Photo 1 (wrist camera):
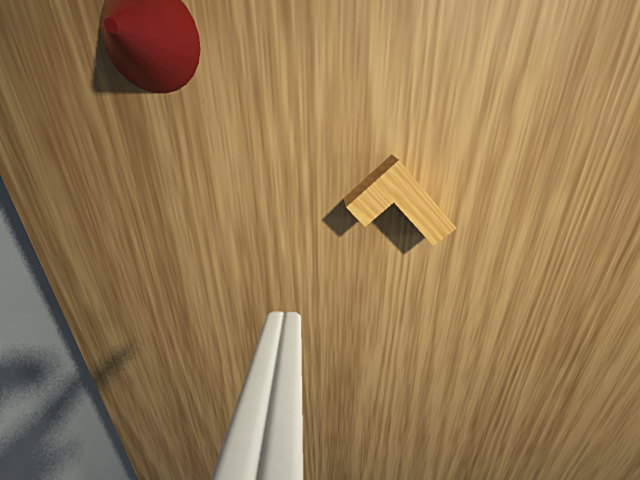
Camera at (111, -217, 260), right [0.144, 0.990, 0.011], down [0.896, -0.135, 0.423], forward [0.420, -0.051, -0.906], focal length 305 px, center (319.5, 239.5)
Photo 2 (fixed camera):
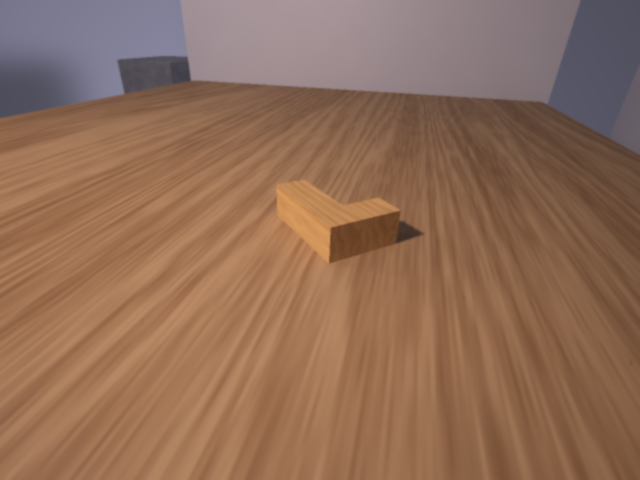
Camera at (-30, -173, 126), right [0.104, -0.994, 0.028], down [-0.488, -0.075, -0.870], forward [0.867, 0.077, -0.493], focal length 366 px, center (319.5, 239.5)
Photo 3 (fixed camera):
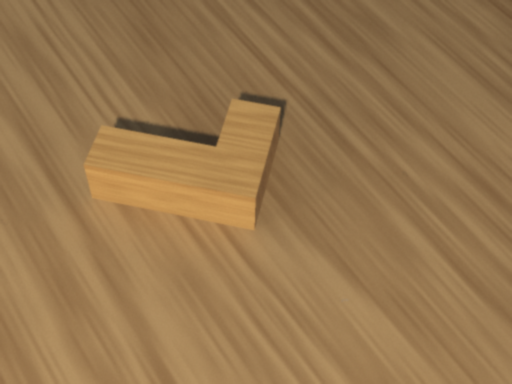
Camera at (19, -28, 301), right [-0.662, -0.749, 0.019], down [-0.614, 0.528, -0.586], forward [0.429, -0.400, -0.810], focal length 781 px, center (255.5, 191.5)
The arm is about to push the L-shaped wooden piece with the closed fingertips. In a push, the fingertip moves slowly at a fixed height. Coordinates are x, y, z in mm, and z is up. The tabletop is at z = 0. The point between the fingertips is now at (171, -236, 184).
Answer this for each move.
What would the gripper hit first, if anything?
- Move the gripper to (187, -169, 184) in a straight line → Nothing
